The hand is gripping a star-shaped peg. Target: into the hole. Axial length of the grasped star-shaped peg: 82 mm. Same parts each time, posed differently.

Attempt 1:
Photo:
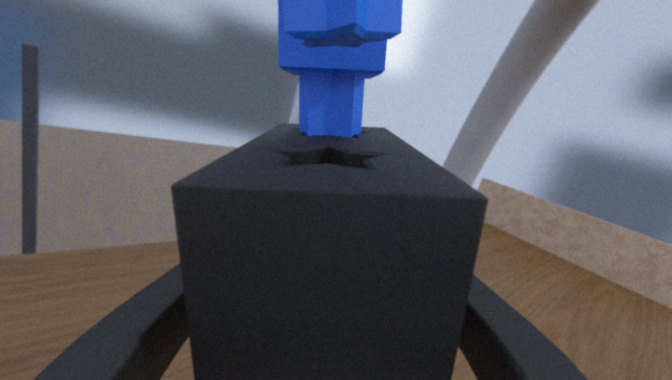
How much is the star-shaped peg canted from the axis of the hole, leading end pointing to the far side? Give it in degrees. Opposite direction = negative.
-0.2

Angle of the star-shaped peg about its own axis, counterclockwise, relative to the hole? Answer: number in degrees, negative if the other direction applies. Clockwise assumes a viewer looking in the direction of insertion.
-24.9

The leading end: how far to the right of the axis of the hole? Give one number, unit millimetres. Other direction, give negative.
2

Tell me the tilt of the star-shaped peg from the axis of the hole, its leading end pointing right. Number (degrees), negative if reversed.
3.8
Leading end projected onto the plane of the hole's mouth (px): [335, 154]
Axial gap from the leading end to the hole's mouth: 25 mm

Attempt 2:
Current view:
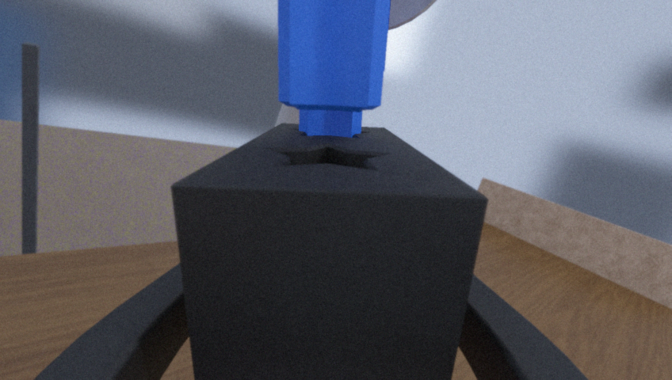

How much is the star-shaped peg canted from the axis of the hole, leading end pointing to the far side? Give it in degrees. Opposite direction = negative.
0.1

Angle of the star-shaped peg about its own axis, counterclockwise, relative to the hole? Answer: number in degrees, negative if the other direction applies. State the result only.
0.0

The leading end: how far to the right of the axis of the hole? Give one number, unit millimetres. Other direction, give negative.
0

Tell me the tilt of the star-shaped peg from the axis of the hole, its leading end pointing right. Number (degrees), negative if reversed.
-0.1
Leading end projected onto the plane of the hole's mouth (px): [327, 154]
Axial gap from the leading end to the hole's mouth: 11 mm

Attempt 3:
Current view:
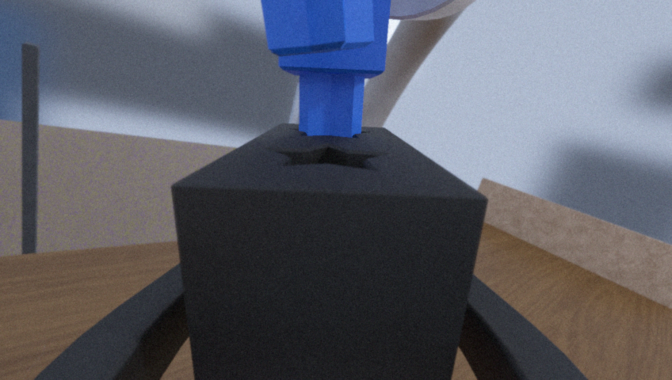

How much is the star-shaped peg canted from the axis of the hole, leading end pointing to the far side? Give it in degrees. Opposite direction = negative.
5.2

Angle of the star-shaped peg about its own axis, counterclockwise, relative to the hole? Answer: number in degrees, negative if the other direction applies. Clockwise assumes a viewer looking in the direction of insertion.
-9.2

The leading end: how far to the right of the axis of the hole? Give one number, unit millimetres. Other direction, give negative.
-3

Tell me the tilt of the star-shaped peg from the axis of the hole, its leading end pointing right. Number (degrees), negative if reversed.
8.0
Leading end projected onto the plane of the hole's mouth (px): [315, 152]
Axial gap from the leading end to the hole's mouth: 23 mm

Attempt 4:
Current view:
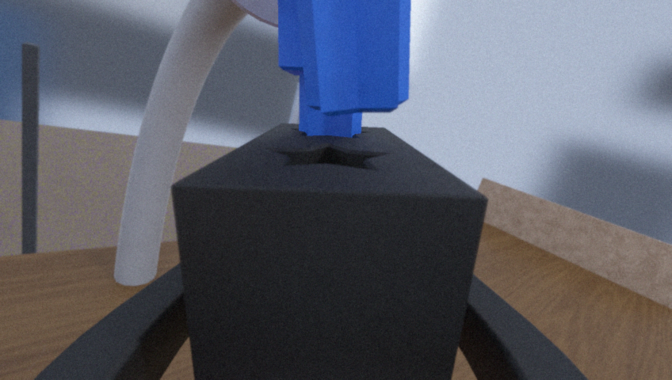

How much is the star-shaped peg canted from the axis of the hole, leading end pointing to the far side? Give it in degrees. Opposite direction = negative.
4.6

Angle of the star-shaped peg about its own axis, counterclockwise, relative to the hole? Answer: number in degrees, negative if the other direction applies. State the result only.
-2.4

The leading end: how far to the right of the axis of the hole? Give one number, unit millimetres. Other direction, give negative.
7

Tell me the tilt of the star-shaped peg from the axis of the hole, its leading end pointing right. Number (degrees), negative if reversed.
6.0
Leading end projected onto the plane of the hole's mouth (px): [354, 155]
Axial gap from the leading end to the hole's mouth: 11 mm

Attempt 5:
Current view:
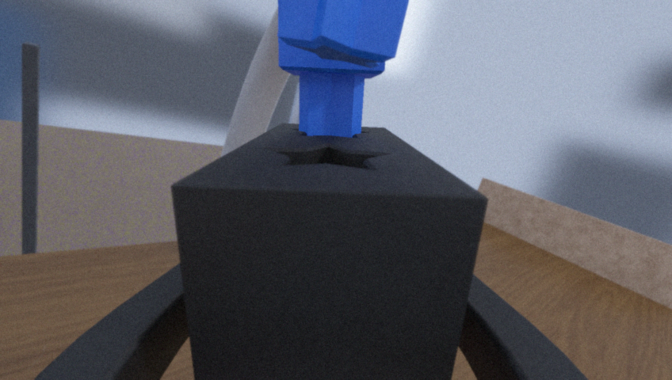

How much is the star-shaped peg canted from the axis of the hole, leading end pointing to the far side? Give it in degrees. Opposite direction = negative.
-1.2

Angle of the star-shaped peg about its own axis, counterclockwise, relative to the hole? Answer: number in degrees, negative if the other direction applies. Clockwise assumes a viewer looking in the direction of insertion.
21.4

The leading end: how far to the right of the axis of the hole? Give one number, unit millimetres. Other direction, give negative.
1

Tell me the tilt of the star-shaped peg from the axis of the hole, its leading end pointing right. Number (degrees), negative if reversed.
-9.4
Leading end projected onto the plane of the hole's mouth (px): [333, 157]
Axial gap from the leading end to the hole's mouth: 21 mm

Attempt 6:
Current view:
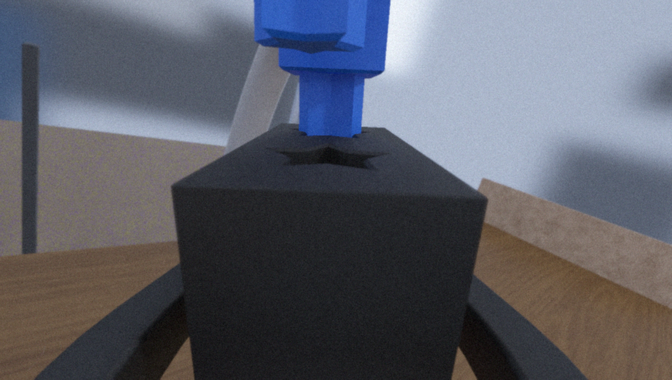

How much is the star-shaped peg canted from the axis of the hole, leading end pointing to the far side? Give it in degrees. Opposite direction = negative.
-1.2

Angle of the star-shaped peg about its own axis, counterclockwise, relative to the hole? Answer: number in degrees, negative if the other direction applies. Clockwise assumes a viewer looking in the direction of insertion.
0.9

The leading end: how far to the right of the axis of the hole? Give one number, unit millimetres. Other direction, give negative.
-5

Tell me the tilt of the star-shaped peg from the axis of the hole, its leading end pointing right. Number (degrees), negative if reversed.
-0.6
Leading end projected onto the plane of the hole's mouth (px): [306, 154]
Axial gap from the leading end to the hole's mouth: 23 mm

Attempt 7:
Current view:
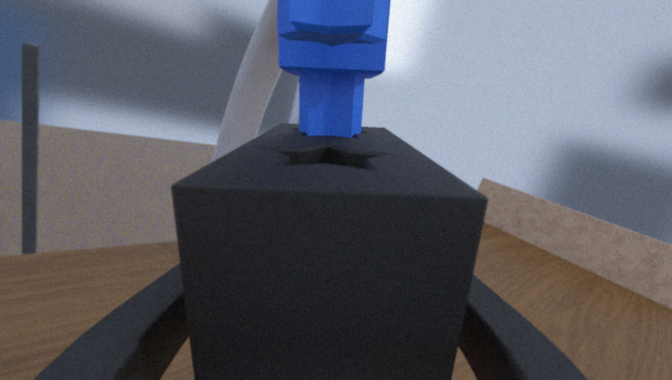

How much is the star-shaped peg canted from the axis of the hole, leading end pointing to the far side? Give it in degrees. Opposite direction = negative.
0.0

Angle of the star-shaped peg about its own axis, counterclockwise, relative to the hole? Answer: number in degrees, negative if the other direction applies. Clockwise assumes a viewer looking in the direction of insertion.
0.0

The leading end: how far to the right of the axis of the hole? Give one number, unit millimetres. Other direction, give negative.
0

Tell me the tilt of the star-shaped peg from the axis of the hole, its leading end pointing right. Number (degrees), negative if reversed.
0.0
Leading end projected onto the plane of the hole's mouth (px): [327, 154]
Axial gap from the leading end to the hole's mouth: 25 mm

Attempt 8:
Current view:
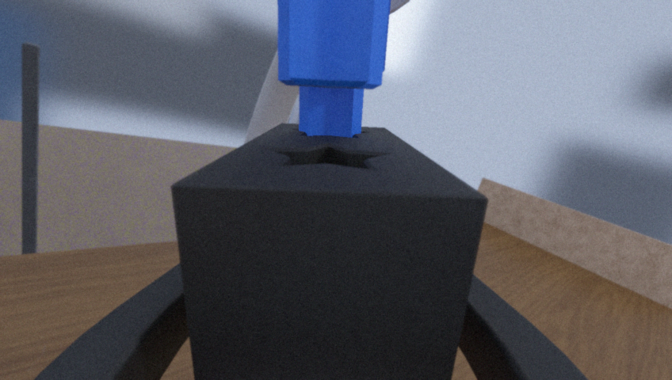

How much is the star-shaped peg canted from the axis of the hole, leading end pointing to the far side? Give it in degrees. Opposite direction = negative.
-0.5

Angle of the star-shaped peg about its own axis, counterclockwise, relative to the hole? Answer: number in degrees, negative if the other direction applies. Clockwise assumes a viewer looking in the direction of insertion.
0.0

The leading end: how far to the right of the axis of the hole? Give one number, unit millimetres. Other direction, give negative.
0

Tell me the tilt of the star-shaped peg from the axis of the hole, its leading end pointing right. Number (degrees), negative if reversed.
-0.1
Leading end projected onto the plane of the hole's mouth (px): [327, 154]
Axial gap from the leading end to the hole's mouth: 15 mm
